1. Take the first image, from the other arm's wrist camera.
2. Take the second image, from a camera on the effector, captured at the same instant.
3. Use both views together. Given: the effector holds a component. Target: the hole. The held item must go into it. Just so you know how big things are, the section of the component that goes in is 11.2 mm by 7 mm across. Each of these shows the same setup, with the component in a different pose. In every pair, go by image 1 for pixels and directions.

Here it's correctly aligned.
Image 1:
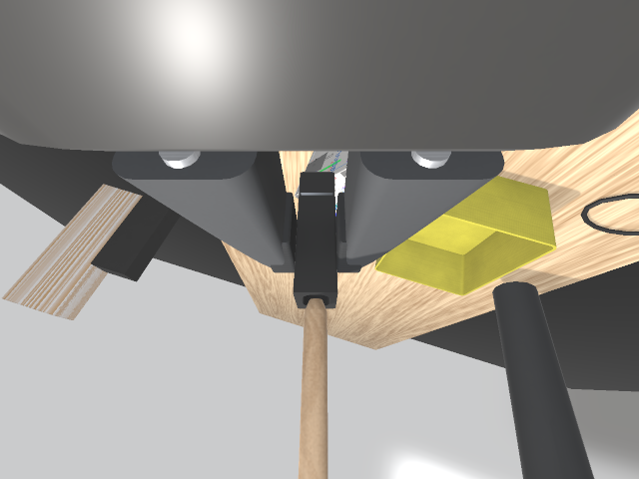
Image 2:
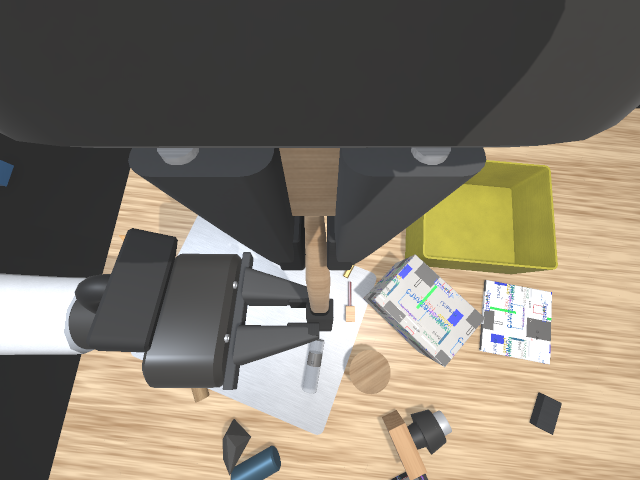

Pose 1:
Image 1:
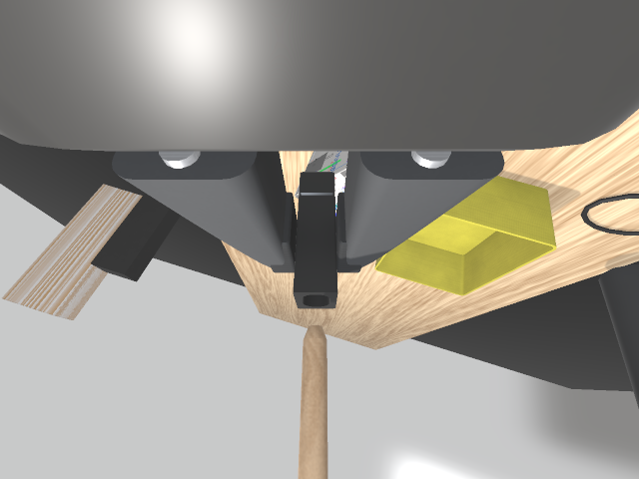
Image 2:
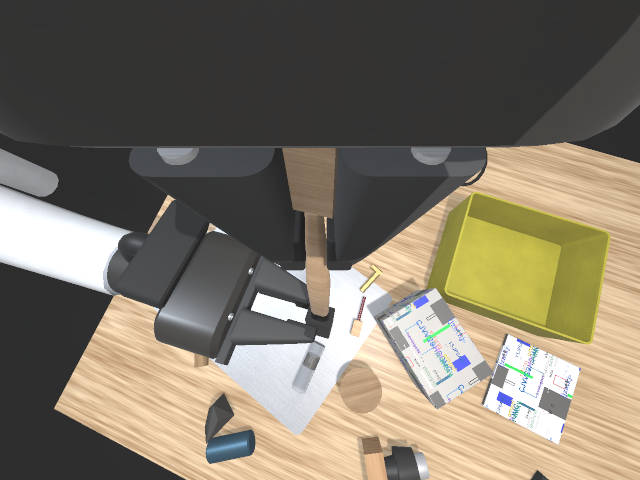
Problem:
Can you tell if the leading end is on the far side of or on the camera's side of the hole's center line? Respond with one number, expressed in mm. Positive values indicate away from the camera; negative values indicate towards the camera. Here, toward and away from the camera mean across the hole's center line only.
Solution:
0

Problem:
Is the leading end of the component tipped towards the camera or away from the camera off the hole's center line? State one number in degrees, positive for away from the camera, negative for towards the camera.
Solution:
0

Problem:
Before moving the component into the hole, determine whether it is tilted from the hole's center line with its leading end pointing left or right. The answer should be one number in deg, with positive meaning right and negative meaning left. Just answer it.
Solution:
0

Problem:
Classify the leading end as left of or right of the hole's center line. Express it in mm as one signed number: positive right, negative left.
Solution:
0
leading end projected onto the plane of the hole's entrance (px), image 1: (315, 301)
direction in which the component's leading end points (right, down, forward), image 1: [0.00, -0.87, 0.49]

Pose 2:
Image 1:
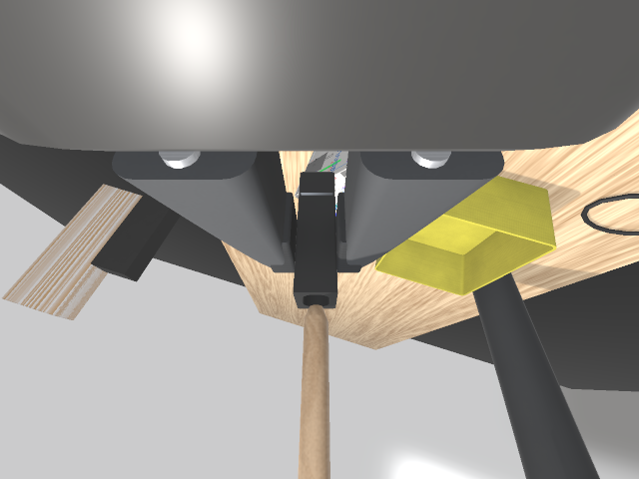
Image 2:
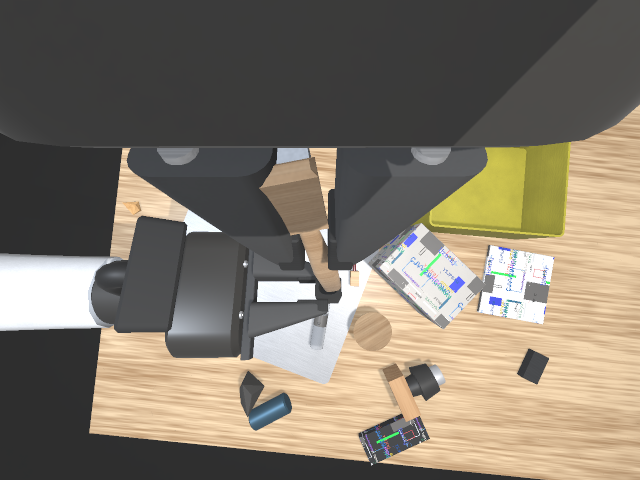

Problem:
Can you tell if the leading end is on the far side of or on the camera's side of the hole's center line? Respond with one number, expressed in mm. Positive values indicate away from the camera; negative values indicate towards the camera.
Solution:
3

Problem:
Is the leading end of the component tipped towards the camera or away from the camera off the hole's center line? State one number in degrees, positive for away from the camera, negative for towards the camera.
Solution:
5

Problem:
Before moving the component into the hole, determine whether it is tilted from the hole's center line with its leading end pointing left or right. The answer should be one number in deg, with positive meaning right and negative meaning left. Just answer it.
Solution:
0

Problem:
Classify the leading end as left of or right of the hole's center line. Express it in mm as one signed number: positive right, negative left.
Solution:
0
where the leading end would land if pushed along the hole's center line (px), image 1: (316, 303)
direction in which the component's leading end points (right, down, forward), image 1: [0.00, -0.83, 0.55]

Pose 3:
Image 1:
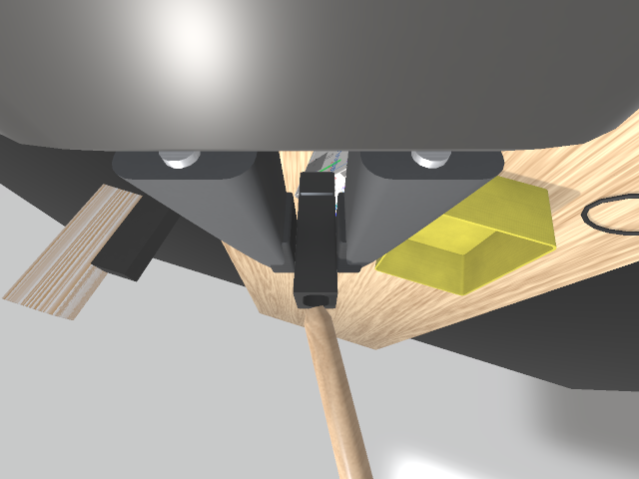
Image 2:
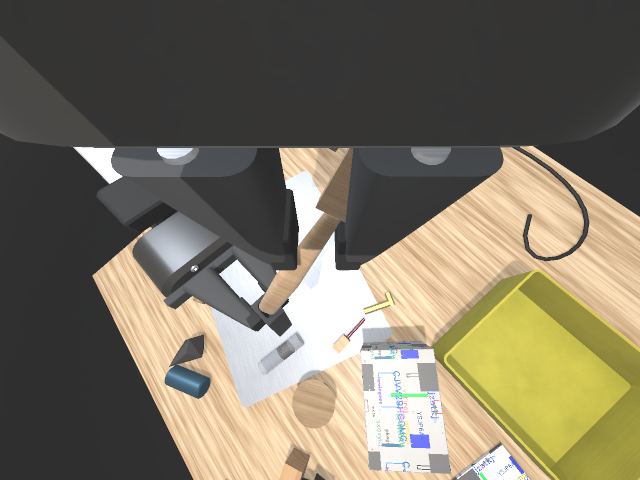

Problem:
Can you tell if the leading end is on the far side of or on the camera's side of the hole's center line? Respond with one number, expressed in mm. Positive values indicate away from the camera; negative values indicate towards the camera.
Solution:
1

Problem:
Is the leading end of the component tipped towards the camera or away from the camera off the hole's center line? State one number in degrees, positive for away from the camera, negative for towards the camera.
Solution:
-14

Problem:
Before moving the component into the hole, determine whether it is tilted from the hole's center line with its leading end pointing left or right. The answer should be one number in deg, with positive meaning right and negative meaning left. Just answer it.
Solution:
-15

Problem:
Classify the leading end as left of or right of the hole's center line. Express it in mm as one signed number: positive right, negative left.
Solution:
0
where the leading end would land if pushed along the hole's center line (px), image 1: (314, 301)
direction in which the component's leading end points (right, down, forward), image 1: [-0.25, -0.93, 0.25]

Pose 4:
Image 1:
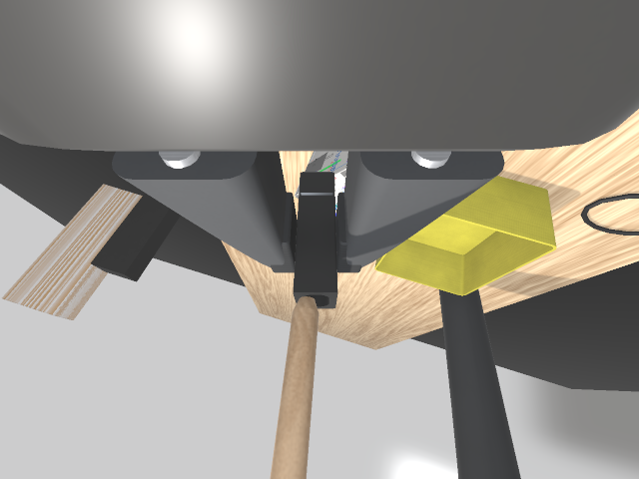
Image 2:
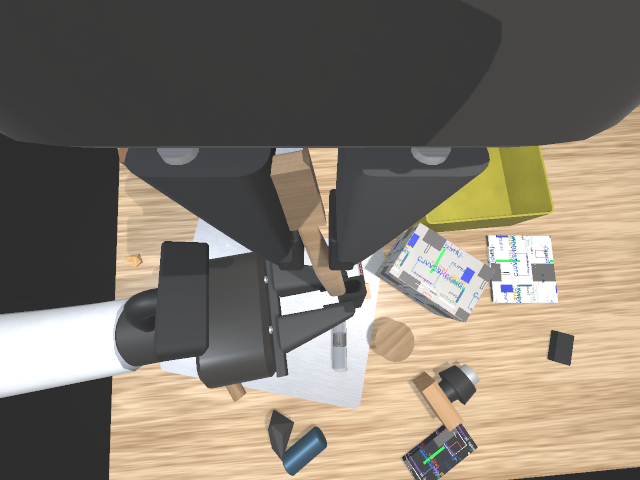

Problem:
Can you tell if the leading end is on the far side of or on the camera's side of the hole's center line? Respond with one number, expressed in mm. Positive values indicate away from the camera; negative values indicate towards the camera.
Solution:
-10

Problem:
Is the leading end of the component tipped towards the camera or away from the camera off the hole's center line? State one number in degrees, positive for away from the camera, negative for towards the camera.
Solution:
5

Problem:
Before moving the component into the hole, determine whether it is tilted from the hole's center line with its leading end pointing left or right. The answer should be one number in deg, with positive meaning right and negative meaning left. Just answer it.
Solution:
4

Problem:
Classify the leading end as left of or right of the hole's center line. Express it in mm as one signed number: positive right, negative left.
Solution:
-3
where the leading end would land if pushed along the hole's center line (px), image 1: (307, 290)
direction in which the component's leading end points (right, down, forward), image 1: [0.06, -0.83, 0.56]

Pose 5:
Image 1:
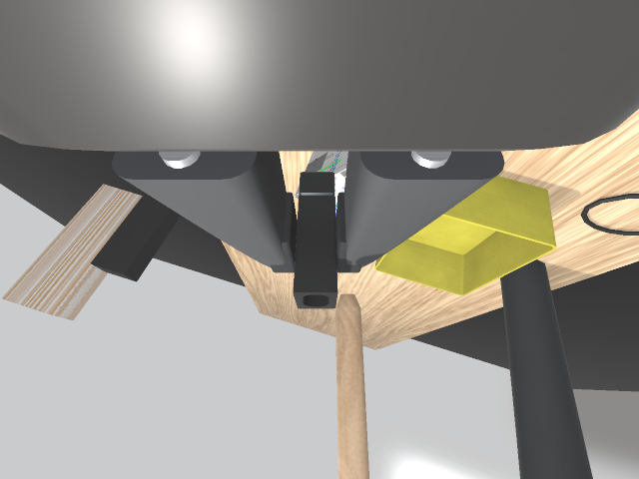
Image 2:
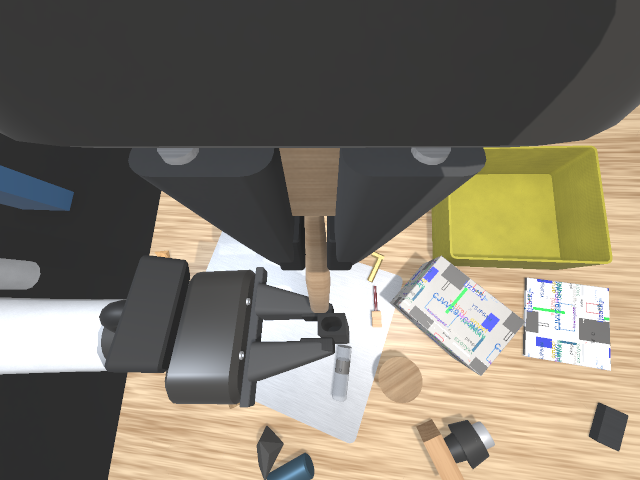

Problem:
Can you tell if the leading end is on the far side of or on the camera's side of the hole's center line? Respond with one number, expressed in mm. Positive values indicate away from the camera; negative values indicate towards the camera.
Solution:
-7

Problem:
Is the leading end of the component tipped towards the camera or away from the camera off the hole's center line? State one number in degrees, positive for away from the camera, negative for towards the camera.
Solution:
-8

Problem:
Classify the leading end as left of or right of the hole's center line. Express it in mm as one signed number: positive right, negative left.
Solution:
10
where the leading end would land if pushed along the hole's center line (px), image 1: (347, 293)
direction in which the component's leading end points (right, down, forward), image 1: [0.00, -0.93, 0.36]
